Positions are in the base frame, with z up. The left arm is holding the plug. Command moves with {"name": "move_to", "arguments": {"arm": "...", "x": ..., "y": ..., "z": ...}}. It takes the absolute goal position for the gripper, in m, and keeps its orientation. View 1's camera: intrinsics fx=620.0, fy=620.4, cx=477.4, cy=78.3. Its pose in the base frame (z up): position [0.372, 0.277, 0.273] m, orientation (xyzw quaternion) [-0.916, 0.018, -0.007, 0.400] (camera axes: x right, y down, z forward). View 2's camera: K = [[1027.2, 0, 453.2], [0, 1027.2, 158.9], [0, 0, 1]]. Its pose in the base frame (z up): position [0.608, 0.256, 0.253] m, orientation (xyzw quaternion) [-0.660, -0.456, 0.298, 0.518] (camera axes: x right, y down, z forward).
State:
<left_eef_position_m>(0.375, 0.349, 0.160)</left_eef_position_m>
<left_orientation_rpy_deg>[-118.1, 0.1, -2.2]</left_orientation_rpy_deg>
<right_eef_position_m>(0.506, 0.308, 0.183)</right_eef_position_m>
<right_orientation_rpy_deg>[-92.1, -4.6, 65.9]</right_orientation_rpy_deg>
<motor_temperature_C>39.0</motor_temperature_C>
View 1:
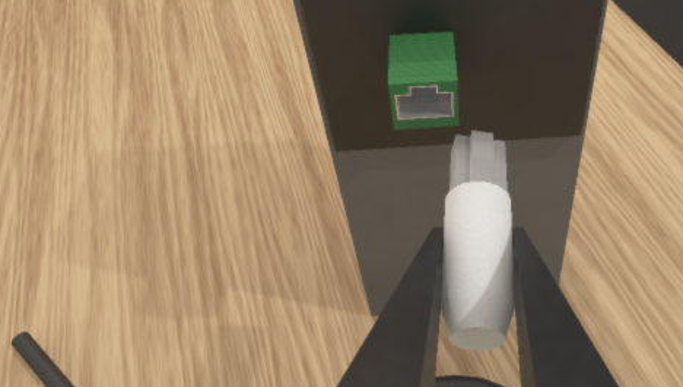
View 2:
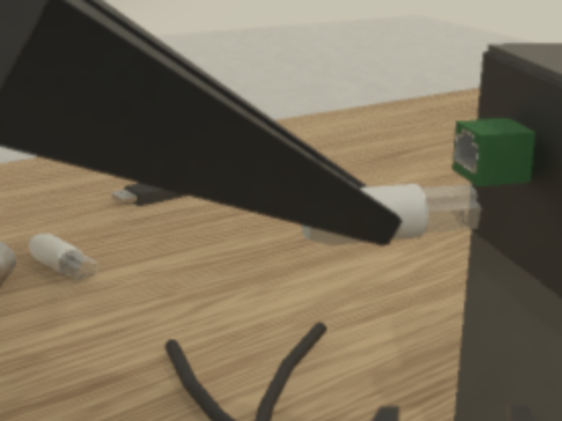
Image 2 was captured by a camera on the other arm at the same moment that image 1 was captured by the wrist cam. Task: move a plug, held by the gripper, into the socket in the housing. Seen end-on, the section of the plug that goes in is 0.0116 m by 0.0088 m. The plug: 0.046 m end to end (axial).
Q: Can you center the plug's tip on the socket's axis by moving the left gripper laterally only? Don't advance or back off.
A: {"name": "move_to", "arguments": {"arm": "left", "x": 0.363, "y": 0.348, "z": 0.171}}

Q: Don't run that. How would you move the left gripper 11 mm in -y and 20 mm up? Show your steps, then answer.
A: Now at (0.375, 0.349, 0.160)
Move by (0.000, -0.011, 0.020)
x: 0.375 + 0.000 = 0.375
y: 0.349 - 0.011 = 0.338
z: 0.160 + 0.020 = 0.180
Answer: {"name": "move_to", "arguments": {"arm": "left", "x": 0.375, "y": 0.338, "z": 0.180}}
